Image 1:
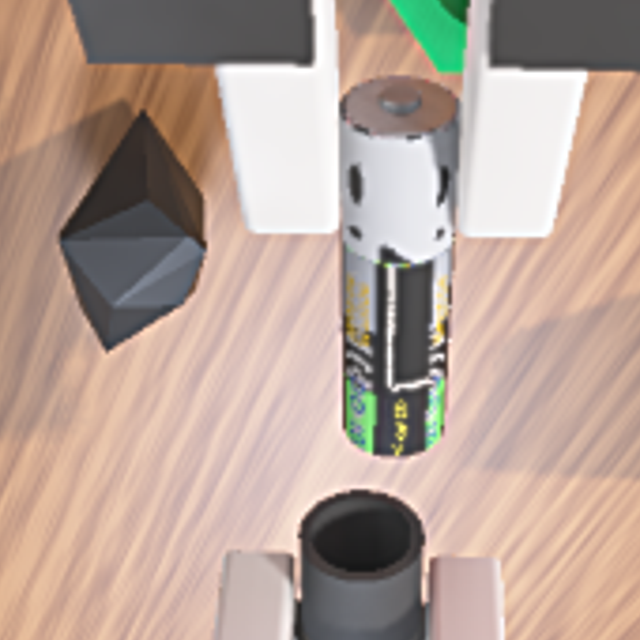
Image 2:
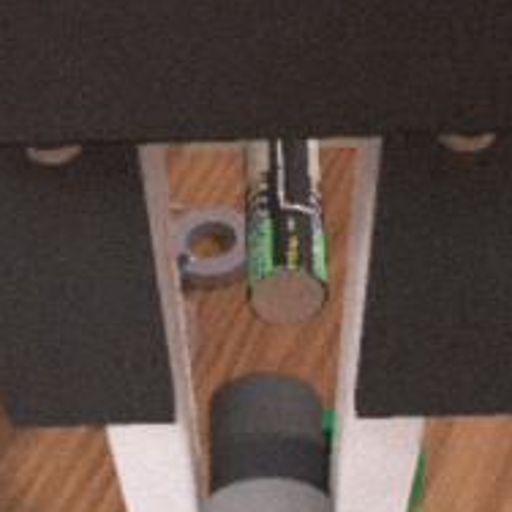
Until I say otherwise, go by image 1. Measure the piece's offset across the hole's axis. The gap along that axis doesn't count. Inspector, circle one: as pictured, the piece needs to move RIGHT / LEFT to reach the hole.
Left
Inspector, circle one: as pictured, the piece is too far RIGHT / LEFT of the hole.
Right
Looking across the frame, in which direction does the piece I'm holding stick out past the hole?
To the right.
